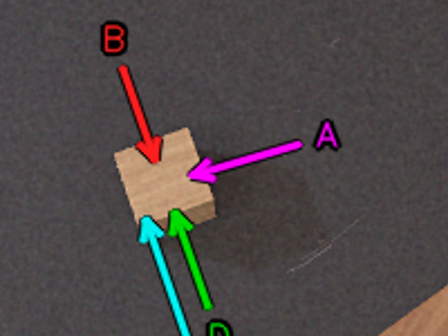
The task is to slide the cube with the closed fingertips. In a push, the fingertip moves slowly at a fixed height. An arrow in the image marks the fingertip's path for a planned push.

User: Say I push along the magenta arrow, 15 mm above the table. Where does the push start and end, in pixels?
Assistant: From (298, 144) to (193, 175)

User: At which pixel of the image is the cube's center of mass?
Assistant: (165, 185)

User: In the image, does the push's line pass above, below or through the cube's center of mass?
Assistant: Through it

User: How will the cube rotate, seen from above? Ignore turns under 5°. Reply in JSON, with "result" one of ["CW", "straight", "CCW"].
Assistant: {"result": "straight"}
